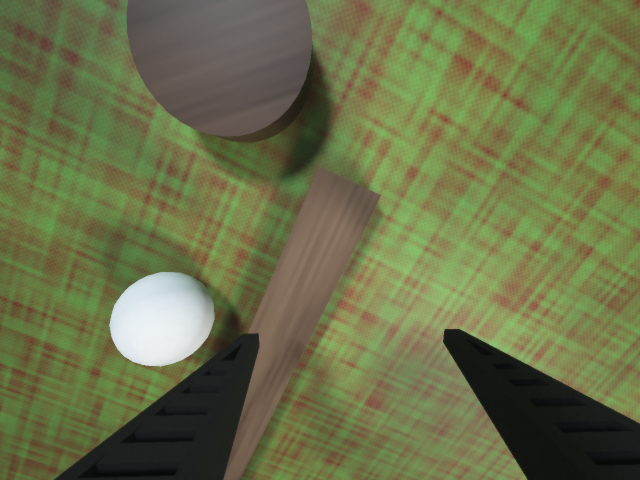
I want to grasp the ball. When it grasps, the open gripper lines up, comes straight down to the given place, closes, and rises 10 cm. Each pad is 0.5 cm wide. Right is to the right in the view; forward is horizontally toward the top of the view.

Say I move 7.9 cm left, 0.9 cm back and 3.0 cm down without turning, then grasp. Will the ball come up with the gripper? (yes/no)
yes

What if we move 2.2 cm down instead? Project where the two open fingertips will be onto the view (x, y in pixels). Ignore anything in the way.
(270, 306) and (419, 302)

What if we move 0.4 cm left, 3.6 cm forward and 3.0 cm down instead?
(260, 215) and (410, 212)
